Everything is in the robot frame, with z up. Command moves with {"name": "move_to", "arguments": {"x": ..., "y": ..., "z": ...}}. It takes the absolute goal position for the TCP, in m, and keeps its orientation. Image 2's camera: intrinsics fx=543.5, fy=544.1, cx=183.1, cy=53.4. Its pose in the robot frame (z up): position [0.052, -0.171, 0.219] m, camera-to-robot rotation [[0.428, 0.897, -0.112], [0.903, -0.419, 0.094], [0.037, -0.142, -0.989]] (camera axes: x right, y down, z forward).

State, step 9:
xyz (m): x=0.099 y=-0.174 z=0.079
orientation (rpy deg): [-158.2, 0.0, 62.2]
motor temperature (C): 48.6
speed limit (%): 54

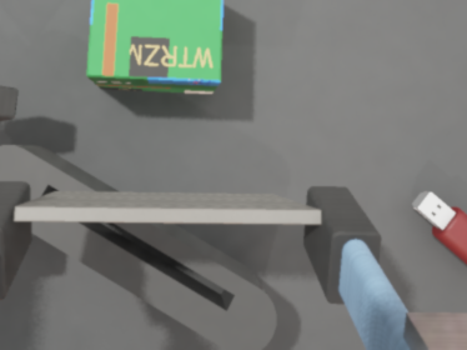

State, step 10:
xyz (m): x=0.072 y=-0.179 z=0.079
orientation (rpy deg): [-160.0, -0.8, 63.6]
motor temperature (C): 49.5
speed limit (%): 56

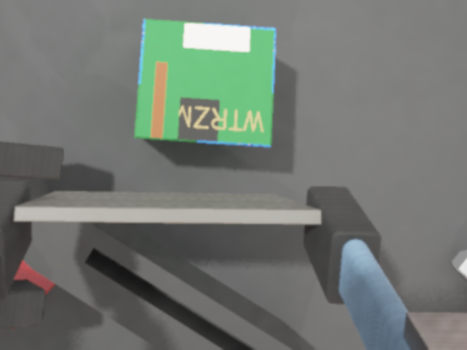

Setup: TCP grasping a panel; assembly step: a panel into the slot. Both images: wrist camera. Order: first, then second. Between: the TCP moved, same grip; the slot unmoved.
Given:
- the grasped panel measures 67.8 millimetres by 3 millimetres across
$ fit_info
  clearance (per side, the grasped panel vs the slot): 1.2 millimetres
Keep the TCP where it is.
{"name": "move_to", "arguments": {"x": 0.072, "y": -0.179, "z": 0.079}}
